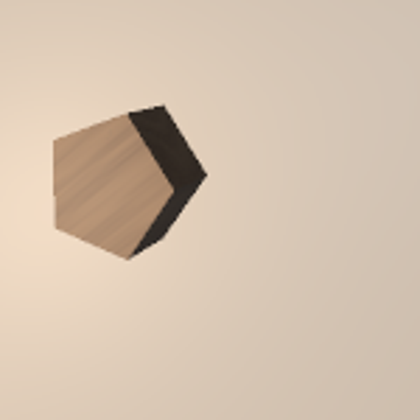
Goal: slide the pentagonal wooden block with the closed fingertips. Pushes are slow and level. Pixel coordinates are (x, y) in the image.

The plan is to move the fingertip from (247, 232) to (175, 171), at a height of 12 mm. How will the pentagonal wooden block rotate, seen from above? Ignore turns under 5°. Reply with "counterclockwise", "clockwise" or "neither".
counterclockwise
